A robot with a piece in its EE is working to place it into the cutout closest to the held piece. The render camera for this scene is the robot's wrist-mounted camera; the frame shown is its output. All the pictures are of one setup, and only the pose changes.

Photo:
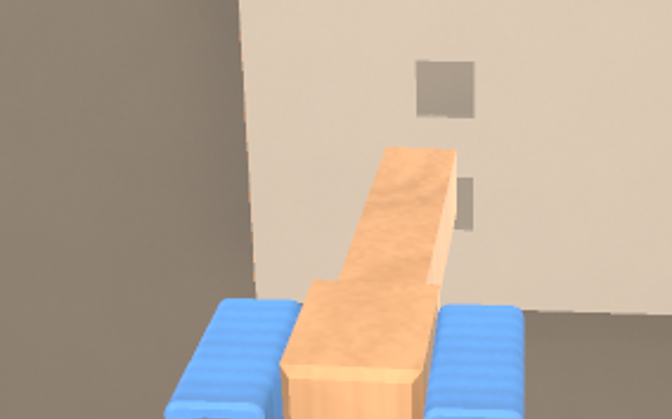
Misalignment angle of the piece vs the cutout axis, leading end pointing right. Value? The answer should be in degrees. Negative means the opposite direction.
+1
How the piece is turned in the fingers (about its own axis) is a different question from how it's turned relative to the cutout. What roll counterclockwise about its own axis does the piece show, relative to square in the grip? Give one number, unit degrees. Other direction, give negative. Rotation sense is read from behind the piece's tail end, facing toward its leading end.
0
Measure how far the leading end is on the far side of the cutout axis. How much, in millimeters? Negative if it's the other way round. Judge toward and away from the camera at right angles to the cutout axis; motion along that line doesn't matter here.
-2
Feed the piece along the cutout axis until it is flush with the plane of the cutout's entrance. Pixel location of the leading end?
(446, 77)
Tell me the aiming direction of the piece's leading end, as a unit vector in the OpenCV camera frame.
[0.07, -0.42, 0.91]
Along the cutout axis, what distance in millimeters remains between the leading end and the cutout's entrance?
51 mm

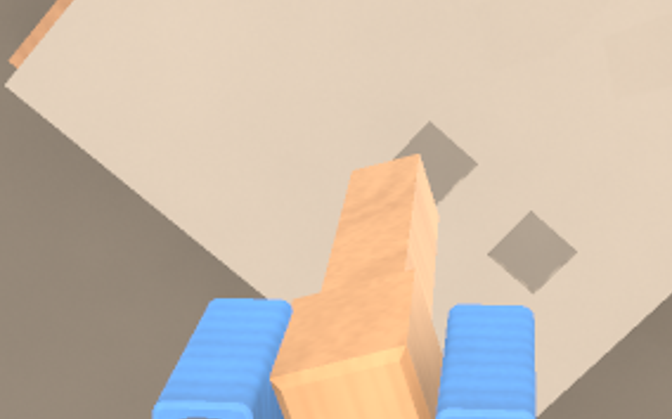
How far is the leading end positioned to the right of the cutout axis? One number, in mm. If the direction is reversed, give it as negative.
-4
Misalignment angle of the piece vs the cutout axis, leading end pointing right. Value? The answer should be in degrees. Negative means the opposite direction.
-2
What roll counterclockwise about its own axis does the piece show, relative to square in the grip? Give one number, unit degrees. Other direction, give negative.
+16
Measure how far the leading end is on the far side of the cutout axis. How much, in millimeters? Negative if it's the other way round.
-2
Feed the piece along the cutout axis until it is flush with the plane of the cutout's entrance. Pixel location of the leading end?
(408, 145)
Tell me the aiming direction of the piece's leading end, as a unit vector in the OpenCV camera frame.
[0.00, -0.38, 0.93]
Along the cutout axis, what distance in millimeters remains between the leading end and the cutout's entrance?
22 mm

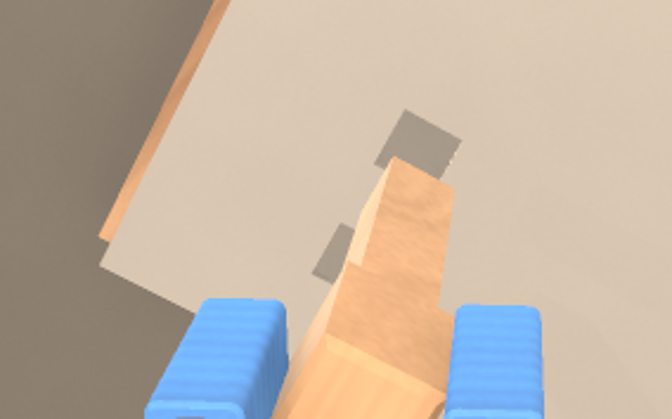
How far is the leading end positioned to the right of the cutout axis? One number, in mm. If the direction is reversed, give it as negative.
0
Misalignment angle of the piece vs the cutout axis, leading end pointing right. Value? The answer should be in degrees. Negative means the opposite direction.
0
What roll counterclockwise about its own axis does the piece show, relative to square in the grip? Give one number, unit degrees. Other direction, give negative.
-29
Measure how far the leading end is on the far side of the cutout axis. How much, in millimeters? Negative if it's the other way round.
0
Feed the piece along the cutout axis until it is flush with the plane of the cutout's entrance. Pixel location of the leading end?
(418, 153)
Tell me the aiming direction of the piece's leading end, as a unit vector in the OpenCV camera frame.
[0.03, -0.36, 0.93]
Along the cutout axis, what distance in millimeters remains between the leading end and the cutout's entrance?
21 mm
